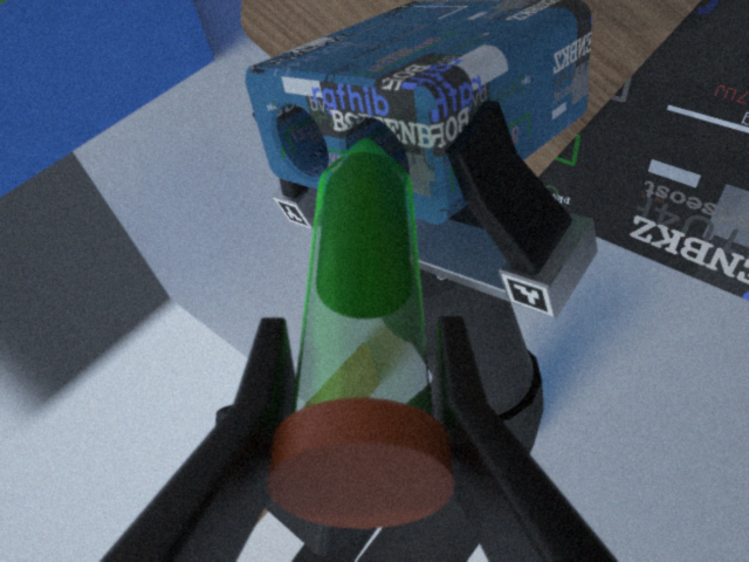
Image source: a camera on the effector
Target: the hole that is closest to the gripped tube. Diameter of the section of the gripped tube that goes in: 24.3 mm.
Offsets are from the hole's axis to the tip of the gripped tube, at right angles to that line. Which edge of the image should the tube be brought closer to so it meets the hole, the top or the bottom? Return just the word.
bottom
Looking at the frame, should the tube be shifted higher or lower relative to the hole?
Lower
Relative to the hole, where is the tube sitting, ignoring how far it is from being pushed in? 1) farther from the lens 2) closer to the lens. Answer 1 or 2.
2
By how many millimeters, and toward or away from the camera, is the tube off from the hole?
4 mm toward the camera.
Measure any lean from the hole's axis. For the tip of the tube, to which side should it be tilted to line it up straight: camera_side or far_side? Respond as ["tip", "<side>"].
["tip", "camera_side"]
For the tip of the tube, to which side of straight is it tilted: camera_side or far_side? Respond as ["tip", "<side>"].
["tip", "far_side"]
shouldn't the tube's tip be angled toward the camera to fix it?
yes
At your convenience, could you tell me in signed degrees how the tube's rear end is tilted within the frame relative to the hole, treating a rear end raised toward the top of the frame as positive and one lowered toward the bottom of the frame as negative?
-27°
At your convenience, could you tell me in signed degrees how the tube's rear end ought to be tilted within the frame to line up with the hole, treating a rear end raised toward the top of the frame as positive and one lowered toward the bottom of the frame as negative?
+27°
